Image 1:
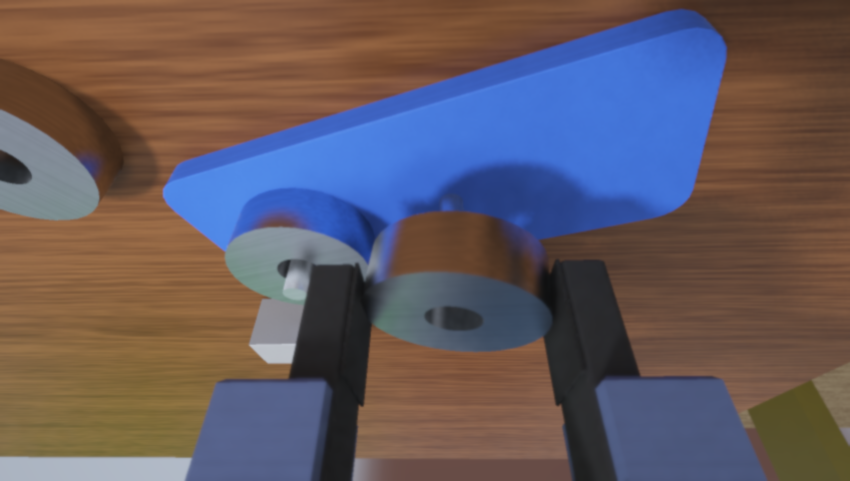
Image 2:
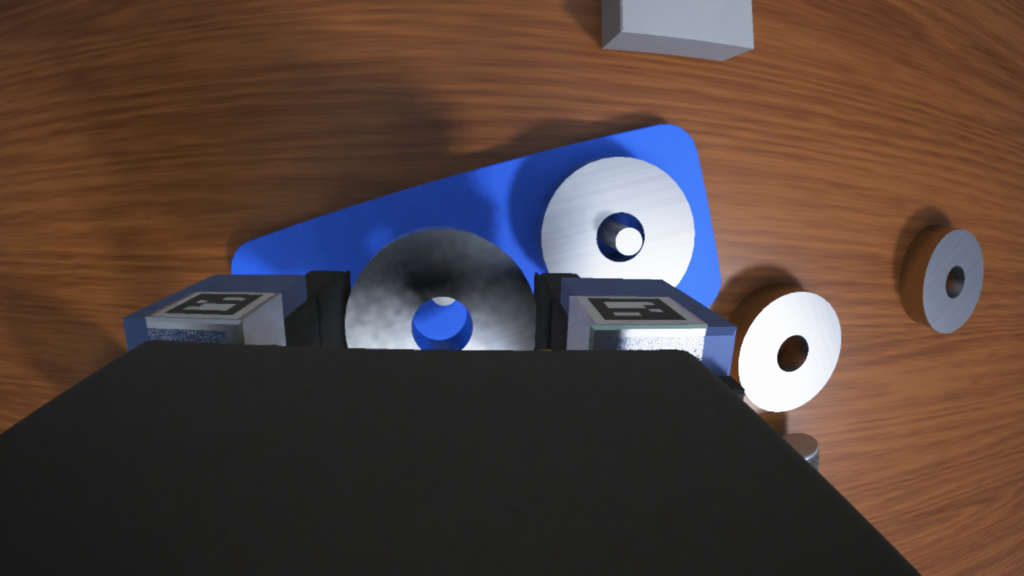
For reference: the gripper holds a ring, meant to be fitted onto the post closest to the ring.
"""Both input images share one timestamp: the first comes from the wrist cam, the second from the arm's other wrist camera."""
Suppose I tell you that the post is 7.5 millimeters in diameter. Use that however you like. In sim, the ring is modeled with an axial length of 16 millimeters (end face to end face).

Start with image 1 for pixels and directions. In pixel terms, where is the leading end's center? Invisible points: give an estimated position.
(458, 263)

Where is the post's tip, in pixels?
(453, 265)

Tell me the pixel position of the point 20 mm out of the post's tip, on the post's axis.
(456, 331)

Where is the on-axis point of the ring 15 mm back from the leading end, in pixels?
(454, 316)

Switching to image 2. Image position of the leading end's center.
(439, 313)

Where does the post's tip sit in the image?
(443, 292)

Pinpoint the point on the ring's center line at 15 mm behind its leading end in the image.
(442, 326)

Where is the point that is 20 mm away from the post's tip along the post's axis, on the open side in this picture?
(438, 312)

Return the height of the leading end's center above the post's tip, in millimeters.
3.0 mm

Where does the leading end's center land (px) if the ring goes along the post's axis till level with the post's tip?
(440, 310)

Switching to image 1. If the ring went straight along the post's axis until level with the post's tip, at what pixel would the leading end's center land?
(457, 254)

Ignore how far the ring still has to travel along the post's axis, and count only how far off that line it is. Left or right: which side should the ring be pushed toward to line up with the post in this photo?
left

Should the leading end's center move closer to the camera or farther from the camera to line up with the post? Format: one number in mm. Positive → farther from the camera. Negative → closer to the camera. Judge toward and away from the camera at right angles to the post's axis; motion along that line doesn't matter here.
5.0

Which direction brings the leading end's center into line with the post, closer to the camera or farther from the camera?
Farther

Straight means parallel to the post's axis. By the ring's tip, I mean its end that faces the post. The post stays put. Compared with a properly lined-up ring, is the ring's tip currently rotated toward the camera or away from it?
The tip is rotated 3° toward the camera.
